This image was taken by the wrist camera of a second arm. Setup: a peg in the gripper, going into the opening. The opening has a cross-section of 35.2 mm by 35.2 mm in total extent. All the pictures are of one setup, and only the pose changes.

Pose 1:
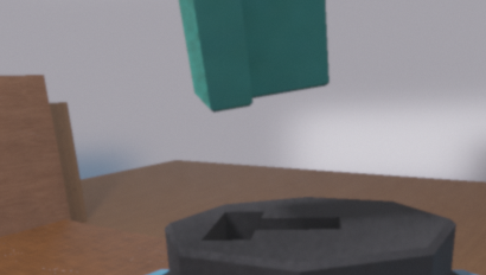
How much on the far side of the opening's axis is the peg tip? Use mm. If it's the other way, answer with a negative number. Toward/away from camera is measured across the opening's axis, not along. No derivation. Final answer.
5.6
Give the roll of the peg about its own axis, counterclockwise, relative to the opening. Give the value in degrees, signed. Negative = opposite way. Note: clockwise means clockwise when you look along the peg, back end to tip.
19
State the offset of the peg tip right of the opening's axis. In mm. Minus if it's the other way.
-2.7
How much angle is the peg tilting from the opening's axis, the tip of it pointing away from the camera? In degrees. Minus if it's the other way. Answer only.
10
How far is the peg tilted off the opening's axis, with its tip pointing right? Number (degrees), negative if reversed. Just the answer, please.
5
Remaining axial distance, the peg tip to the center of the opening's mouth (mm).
34.0 mm

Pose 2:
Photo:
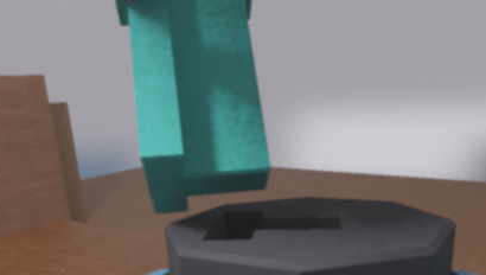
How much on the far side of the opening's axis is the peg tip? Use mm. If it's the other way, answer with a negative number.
0.9
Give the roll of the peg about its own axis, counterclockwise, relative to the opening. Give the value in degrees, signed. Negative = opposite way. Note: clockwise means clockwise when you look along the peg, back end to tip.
15
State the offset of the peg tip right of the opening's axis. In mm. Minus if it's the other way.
-17.9
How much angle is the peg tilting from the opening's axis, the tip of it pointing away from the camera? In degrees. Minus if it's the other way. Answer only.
-35
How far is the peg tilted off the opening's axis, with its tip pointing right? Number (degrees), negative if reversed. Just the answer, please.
5
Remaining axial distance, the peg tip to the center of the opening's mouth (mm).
11.1 mm

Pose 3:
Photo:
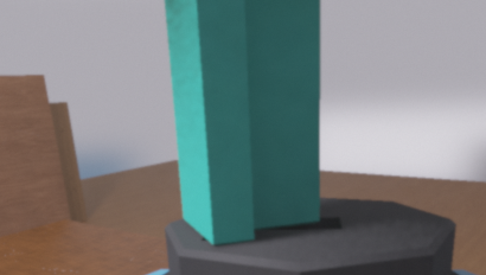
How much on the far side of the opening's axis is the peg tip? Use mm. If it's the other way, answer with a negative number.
-2.1
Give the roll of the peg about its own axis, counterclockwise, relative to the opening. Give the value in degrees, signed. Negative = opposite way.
27
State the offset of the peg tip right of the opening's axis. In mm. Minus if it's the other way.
-5.9
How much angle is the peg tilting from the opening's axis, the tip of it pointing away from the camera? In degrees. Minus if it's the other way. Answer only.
0
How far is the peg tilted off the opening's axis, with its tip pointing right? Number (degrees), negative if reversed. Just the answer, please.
0
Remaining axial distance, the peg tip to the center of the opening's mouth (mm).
0.1 mm

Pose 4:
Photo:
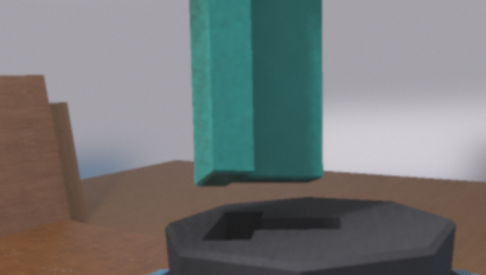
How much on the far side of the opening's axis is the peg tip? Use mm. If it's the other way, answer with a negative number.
6.5
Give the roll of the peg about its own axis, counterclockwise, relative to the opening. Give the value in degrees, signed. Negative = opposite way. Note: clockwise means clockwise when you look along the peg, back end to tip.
22
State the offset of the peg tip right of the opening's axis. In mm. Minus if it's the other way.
-4.1
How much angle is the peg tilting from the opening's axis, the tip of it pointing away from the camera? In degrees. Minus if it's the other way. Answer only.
-14
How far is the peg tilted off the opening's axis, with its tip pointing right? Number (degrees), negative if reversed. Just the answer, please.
-1
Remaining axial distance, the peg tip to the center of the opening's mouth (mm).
11.0 mm

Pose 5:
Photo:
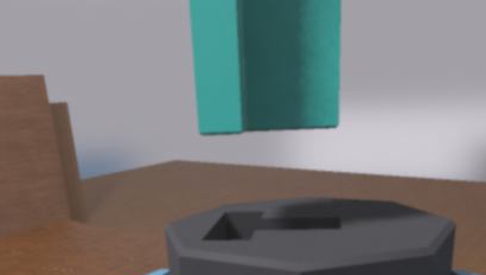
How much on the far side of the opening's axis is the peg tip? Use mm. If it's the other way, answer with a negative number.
0.0
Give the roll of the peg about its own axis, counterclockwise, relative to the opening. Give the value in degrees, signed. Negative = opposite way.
0
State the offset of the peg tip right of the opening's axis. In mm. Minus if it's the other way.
0.0
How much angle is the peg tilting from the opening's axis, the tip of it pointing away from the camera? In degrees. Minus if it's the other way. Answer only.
0
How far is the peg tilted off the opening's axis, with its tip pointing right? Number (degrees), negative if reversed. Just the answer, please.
0
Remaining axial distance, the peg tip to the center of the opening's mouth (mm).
24.9 mm

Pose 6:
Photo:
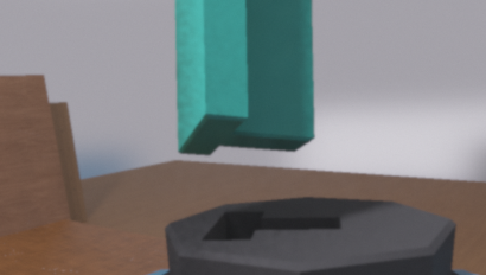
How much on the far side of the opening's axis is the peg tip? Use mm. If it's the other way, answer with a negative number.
3.4
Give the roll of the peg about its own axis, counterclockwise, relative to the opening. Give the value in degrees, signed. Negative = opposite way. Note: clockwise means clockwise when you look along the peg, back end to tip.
27
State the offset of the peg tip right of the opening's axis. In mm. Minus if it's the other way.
-6.6
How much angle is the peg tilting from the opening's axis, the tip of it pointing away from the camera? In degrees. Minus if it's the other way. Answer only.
-20
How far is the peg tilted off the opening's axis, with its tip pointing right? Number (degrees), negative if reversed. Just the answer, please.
-1
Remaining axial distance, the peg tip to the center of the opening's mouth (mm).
21.8 mm

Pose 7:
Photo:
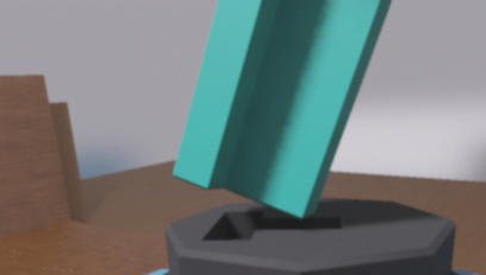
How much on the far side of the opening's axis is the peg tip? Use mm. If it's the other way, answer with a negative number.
0.5
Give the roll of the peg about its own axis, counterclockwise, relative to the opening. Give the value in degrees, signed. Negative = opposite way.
-16
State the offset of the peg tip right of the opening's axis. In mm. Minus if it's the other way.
-6.3
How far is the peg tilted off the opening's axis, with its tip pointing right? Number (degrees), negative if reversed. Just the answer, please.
-20
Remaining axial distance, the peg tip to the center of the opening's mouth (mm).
7.7 mm
